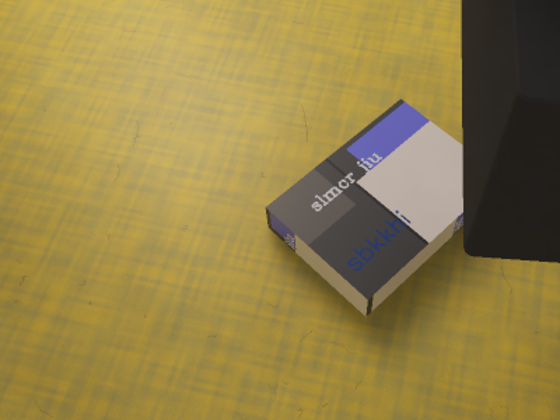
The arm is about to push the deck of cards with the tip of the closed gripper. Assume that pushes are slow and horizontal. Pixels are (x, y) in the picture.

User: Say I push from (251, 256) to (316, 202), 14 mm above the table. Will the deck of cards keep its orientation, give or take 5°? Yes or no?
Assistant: No
